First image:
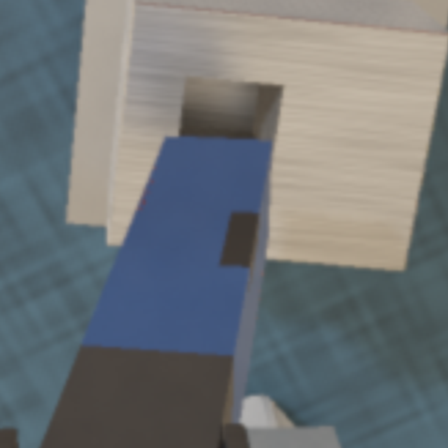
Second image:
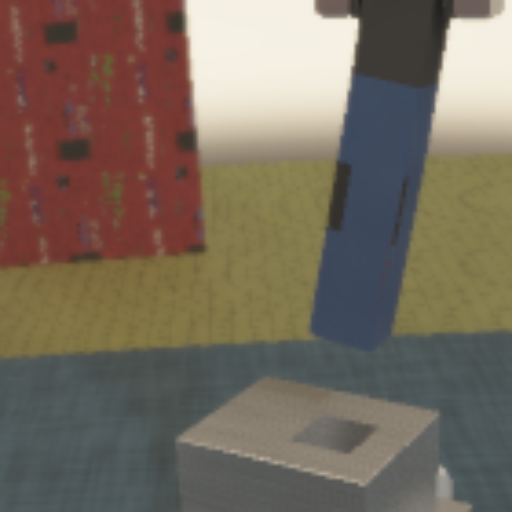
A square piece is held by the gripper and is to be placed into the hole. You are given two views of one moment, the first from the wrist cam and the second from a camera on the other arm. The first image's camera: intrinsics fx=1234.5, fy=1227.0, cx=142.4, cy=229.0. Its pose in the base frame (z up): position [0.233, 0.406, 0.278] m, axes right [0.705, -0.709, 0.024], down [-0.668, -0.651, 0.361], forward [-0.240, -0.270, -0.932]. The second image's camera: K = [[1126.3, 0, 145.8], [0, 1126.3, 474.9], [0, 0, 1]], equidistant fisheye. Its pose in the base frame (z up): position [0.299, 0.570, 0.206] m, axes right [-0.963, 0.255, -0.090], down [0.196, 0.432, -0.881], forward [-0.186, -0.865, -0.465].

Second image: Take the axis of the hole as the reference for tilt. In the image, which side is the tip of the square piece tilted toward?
Left
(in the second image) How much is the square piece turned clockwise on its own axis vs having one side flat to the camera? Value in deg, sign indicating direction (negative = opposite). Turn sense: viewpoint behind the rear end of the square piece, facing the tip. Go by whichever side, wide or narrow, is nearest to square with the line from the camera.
17
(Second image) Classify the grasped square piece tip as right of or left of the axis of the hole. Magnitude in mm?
4.0 mm right
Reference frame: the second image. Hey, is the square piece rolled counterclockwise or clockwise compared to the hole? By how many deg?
6° counterclockwise
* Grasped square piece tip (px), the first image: [217, 187]
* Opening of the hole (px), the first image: [228, 127]
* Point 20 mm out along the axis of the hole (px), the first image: [241, 167]
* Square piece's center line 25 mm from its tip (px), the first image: [196, 266]
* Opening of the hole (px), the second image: [335, 433]
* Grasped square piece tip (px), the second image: [350, 333]
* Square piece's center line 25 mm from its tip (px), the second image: [370, 227]
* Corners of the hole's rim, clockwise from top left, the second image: [289, 440], [321, 414], [379, 427], [349, 454]
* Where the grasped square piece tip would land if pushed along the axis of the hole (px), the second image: [352, 433]
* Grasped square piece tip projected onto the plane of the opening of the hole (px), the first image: [205, 136]
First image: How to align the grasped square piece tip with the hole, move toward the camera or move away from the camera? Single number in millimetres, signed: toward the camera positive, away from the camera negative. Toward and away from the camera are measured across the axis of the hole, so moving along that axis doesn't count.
0.3
